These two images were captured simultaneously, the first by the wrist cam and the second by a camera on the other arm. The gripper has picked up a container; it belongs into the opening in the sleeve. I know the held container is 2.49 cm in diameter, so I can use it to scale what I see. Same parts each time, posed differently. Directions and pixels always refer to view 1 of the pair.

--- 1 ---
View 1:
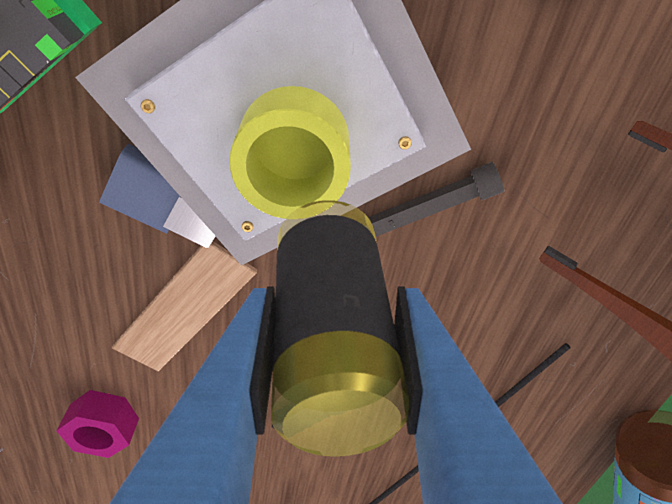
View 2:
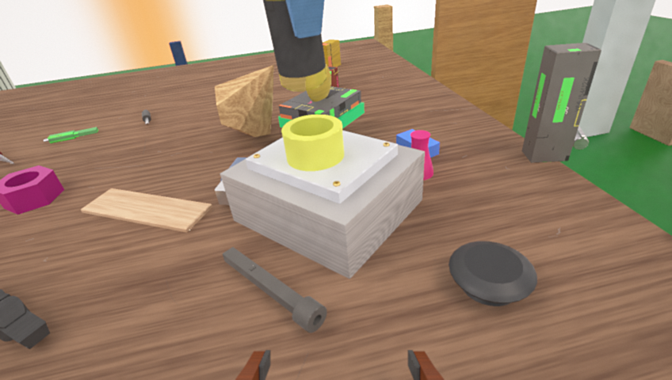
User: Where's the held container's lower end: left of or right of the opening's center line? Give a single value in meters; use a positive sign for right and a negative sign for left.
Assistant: +0.012

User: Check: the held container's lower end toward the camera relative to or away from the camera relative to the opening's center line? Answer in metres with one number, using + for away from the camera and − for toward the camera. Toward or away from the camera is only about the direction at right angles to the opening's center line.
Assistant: +0.003

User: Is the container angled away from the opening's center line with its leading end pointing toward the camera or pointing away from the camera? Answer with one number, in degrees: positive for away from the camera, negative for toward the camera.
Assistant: -3

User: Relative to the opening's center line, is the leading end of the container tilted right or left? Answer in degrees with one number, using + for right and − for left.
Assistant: -4

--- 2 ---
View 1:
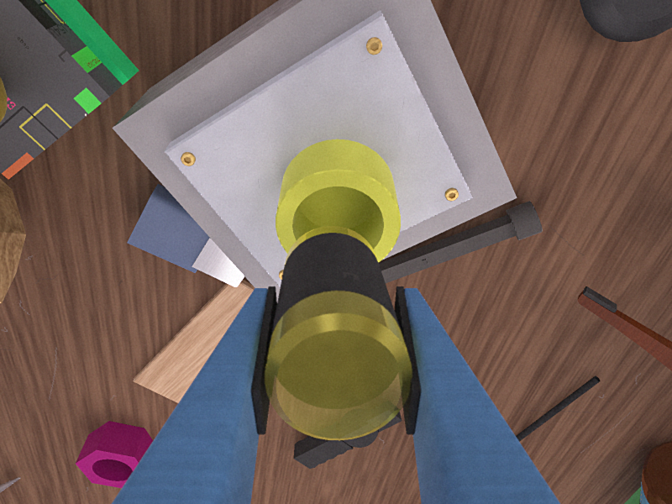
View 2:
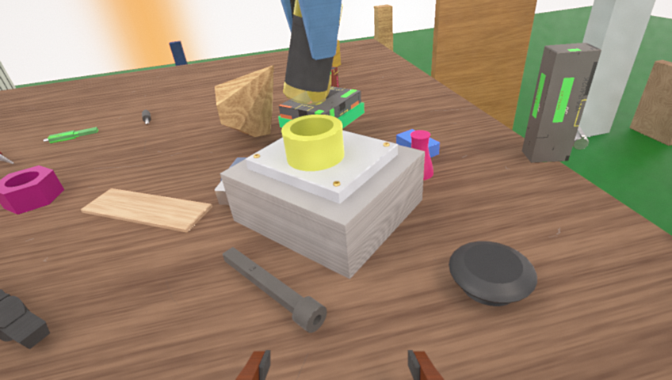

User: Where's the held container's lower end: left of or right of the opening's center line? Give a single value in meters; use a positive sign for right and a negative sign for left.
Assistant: -0.002

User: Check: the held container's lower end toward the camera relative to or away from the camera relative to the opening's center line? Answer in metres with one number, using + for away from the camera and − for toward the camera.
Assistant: +0.002

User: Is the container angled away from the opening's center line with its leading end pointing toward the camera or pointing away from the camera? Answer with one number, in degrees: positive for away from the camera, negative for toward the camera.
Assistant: +17

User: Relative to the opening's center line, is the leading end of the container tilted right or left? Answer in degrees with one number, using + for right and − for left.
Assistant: -2

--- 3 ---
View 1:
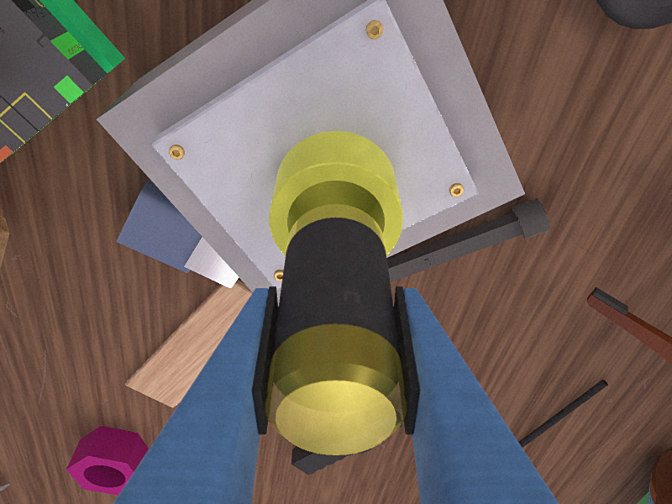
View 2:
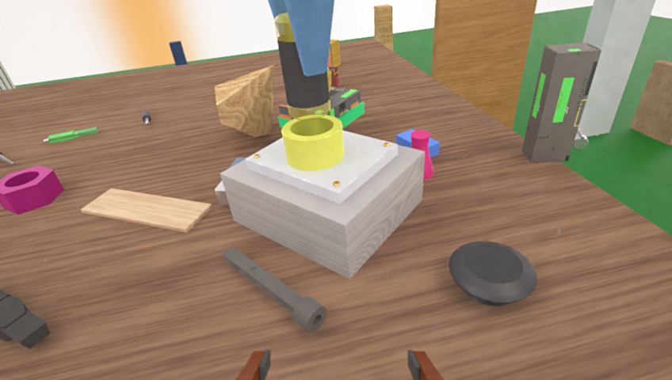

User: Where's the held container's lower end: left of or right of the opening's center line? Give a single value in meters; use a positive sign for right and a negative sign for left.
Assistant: 0.000

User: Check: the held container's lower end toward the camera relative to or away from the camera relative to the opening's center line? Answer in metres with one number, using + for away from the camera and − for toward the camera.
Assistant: 0.000

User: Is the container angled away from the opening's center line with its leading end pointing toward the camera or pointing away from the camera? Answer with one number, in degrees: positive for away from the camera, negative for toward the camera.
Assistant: 0

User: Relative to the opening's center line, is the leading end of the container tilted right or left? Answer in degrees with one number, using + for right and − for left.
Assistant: 0

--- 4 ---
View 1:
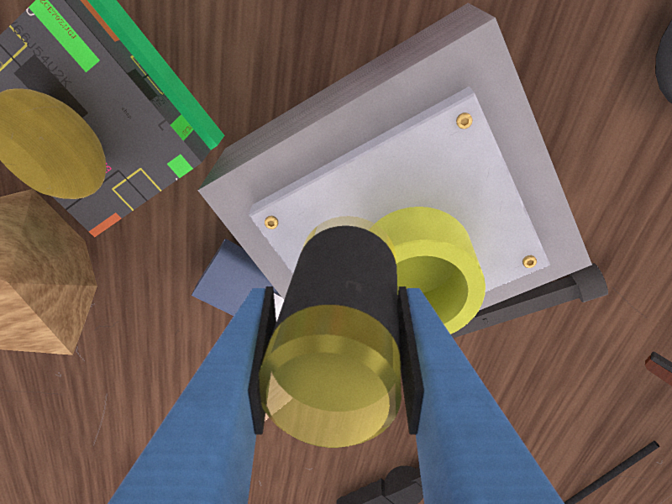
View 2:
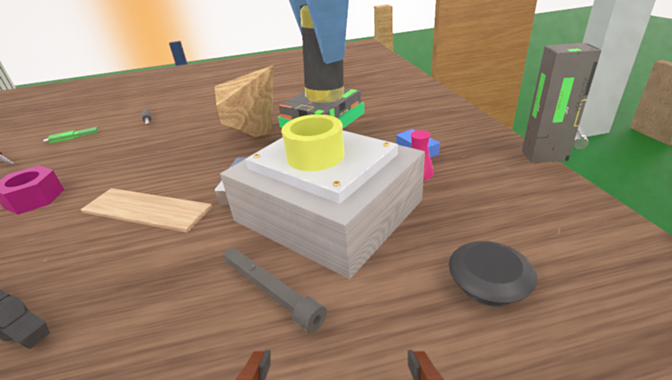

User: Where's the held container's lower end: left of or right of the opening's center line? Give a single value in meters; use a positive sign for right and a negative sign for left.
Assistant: -0.019

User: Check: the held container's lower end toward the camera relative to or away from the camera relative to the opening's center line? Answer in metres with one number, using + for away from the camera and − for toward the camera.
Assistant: -0.020

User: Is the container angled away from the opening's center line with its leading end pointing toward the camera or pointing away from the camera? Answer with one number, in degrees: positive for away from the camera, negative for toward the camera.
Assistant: +6

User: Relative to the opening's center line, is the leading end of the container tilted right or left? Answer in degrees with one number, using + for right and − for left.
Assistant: +2

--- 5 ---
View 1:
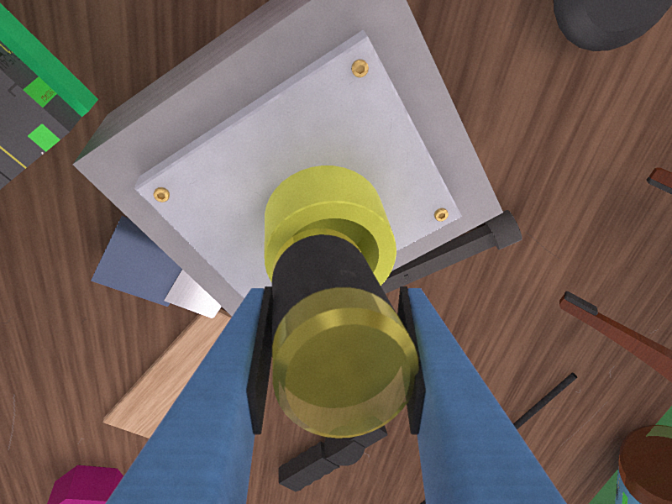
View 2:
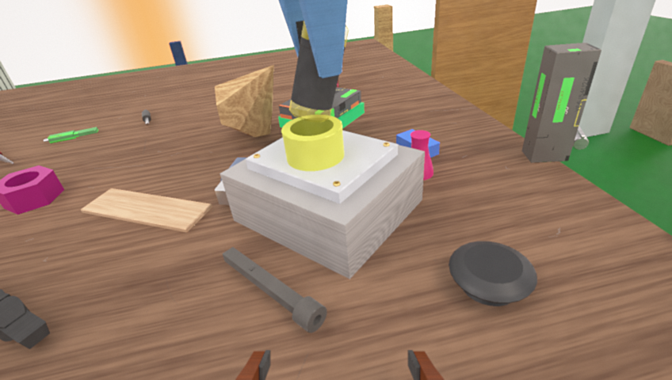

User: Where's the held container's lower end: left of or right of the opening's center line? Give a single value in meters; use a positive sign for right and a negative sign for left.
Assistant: -0.004

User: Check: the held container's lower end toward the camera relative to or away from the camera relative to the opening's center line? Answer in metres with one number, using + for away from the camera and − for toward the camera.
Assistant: -0.001

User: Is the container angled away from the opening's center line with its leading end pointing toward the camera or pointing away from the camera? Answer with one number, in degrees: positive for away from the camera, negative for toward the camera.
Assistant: +18

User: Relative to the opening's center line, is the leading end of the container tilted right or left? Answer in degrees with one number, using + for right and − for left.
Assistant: -3

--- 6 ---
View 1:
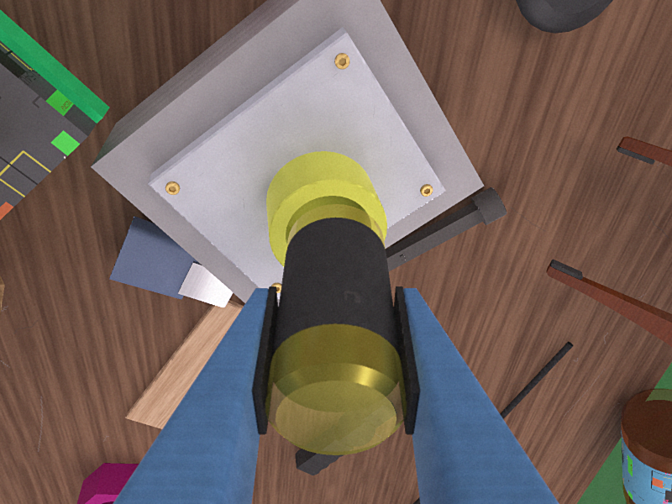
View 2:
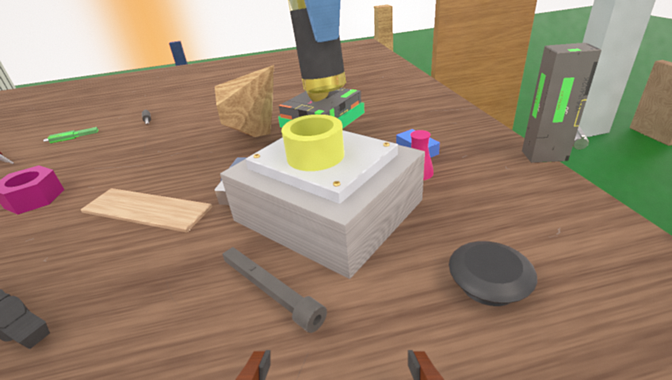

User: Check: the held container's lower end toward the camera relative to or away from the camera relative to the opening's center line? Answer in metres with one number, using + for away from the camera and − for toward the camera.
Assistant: -0.011

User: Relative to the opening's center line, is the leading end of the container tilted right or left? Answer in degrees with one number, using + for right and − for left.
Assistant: +9
